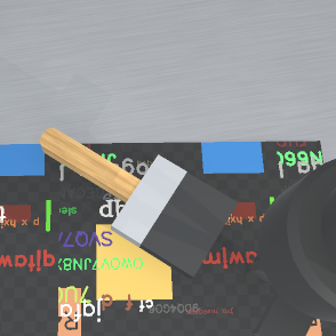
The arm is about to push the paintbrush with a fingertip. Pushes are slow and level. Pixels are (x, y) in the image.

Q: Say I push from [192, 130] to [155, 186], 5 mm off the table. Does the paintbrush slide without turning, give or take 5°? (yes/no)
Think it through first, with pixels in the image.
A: In the image, it goes mostly down.
The center of mass is at [146, 199].
The push's line passes through the center of mass.
Pushing down, through the center of mass, slides it with almost no turn.
Answer: yes
